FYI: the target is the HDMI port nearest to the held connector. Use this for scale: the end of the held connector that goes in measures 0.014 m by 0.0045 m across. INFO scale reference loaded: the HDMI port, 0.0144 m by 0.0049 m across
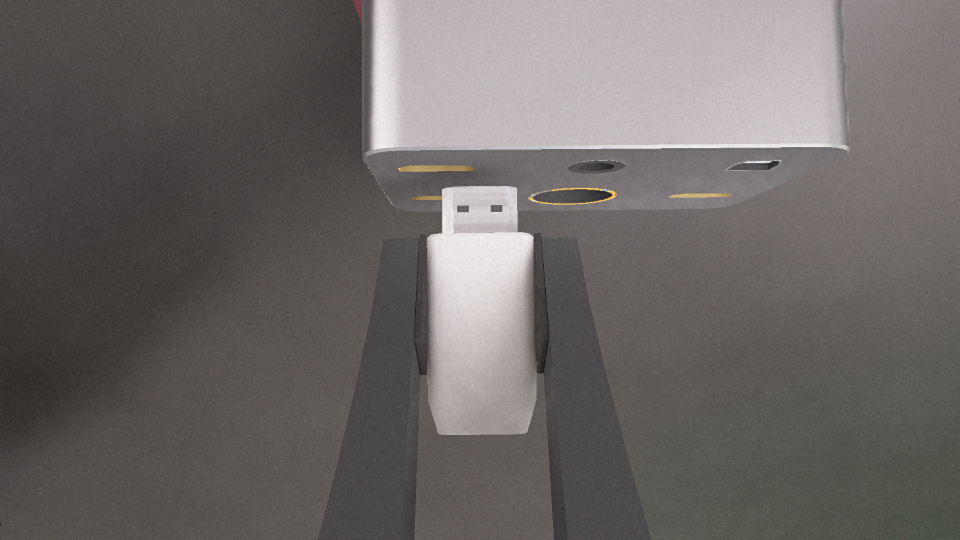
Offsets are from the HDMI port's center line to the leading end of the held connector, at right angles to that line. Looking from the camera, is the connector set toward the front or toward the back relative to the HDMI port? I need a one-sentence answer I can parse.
It is set toward the front.
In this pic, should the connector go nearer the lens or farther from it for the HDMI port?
Farther
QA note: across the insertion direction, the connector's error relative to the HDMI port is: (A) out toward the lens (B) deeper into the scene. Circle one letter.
A
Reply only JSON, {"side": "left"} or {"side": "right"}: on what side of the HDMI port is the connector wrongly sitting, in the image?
{"side": "right"}
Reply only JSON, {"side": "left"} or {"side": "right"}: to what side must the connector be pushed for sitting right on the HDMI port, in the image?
{"side": "left"}
